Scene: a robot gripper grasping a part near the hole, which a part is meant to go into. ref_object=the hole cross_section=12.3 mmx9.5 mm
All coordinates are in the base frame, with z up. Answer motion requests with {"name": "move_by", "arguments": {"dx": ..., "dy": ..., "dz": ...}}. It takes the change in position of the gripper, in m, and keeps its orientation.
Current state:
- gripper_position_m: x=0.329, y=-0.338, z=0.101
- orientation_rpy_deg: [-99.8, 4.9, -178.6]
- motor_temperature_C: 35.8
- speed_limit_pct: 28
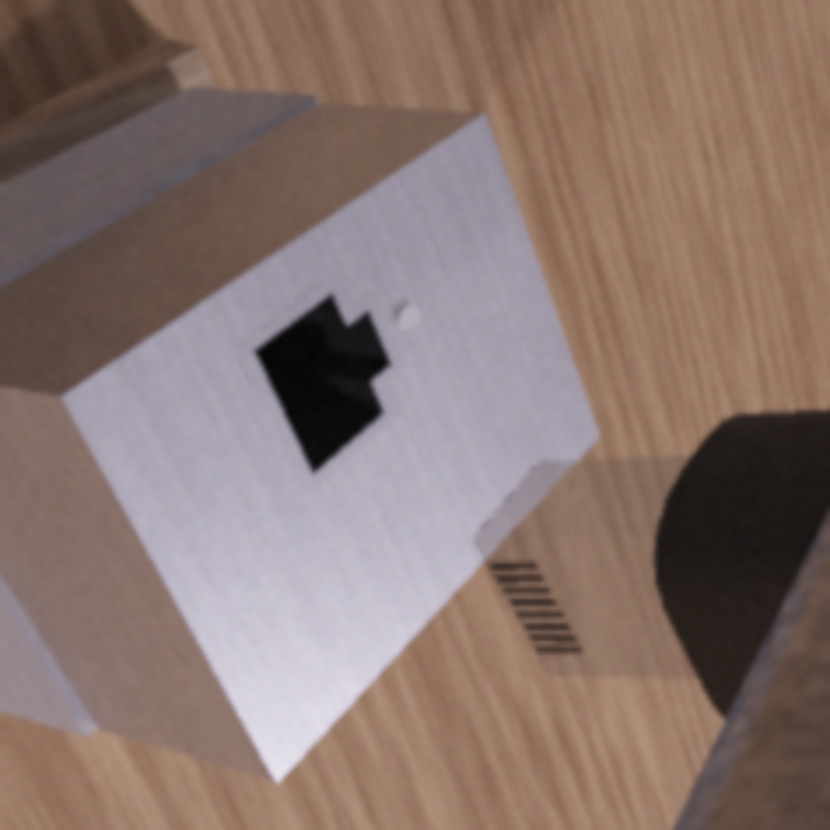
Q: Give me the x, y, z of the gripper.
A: x=0.329, y=-0.338, z=0.101
